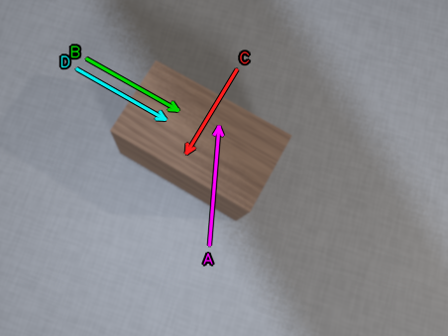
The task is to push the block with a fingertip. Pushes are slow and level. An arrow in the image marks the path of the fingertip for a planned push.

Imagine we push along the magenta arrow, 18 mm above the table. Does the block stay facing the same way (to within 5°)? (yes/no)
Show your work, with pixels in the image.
The push goes from (209, 245) to (219, 127).
In the image, it goes mostly up.
The center of mass is at (198, 145).
The push's line passes right of the center of mass.
Pushing up, right of the center of mass, turns it counterclockwise.
Answer: no
